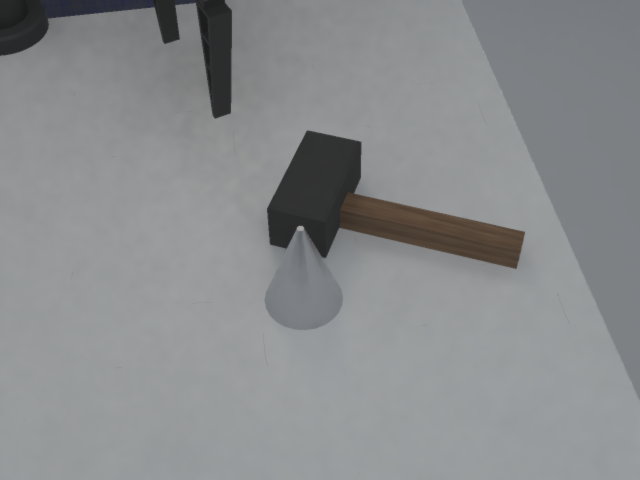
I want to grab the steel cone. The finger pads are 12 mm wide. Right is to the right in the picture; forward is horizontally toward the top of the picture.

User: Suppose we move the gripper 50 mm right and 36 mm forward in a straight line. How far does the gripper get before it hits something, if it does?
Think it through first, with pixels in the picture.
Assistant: Path of the gripper's tip: (195, 75) to (270, 43)
Height above the table: 185 mm to 185 mm
Nothing is in the way.
Answer: All the way
